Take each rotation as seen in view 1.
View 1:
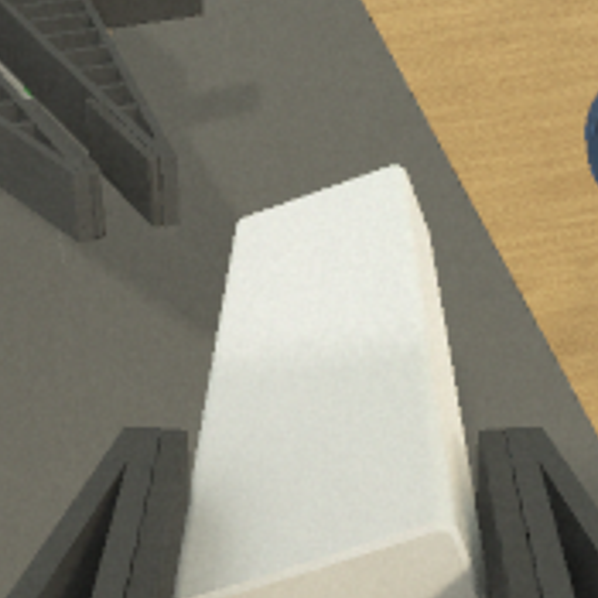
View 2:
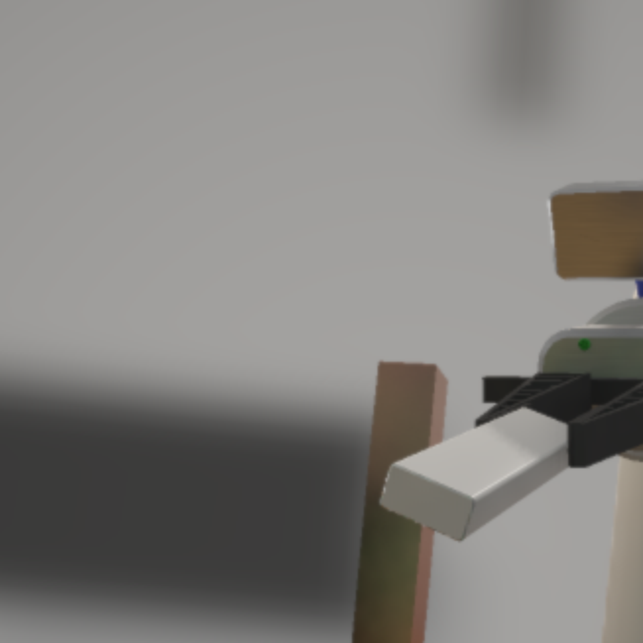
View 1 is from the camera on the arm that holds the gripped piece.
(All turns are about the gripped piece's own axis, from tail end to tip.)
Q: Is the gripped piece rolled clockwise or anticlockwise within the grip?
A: anticlockwise
